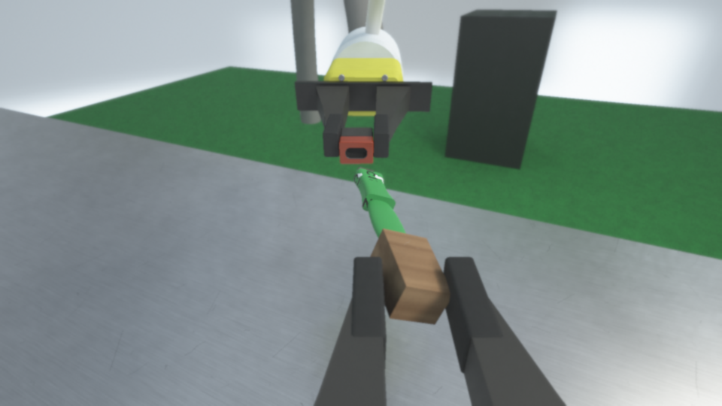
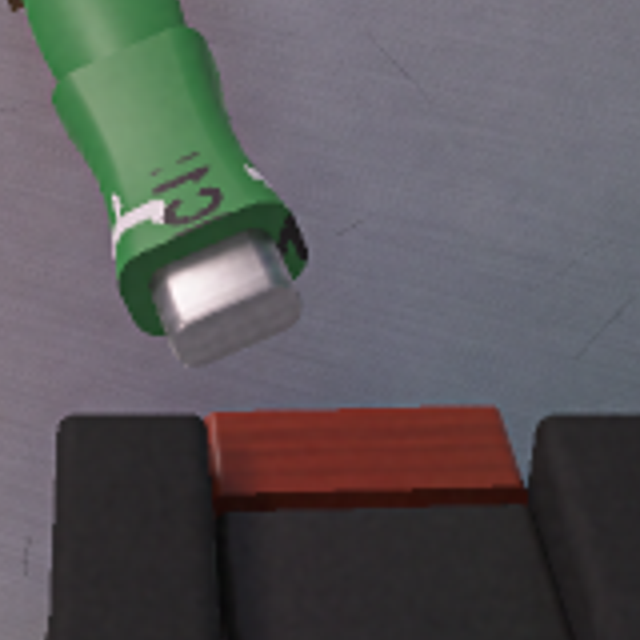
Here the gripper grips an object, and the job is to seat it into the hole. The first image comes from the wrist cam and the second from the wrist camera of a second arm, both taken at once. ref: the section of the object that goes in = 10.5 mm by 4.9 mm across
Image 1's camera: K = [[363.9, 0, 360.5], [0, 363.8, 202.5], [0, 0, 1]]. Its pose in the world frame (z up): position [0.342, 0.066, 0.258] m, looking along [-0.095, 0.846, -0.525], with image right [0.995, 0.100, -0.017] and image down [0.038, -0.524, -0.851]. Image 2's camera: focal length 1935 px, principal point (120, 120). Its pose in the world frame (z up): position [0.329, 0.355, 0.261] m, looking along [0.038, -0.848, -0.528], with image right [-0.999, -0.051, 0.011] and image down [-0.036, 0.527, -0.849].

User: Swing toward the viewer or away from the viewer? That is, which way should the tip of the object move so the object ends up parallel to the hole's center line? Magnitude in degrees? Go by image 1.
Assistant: Toward, 3°
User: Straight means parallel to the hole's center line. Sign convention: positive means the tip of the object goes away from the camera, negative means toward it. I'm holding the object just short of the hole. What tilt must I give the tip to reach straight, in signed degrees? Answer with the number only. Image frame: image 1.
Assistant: -3
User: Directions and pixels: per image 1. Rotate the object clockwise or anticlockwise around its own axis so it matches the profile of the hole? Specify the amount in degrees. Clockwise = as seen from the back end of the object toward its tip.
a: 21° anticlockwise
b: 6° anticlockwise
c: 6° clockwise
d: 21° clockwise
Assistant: a
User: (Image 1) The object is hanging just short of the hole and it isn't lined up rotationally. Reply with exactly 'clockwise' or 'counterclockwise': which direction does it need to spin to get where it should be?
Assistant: counterclockwise
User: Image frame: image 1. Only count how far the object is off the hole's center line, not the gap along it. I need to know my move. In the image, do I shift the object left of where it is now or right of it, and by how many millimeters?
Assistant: Left of it, 5.3 mm
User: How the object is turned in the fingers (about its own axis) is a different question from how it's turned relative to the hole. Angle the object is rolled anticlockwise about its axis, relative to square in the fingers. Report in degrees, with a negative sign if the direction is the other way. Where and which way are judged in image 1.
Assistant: -21
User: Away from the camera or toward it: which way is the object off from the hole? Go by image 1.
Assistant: away
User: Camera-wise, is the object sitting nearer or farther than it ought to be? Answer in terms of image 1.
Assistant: farther
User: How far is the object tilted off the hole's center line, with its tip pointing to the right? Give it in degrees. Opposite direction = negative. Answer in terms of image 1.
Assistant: -10
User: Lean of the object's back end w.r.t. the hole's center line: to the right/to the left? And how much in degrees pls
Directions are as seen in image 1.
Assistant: Right, 10°
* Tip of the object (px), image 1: (365, 172)
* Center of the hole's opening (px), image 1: (356, 153)
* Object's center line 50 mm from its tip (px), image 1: (386, 223)
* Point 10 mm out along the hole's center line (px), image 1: (355, 161)
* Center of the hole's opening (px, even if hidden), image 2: (346, 486)
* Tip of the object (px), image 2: (238, 327)
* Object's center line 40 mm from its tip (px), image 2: (123, 56)
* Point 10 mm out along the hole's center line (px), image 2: (326, 392)
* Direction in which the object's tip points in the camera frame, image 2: [0.22, 0.54, -0.82]
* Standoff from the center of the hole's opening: 20.2 mm
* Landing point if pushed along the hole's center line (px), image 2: (265, 508)
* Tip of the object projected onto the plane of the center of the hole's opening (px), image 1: (365, 156)
